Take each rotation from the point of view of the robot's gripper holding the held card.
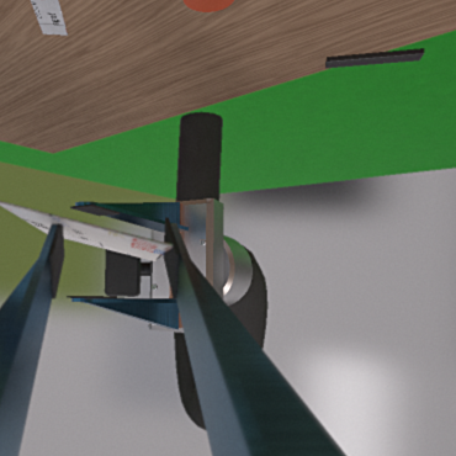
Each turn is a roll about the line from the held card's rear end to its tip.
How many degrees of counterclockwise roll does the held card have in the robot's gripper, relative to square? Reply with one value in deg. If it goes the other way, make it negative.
-14
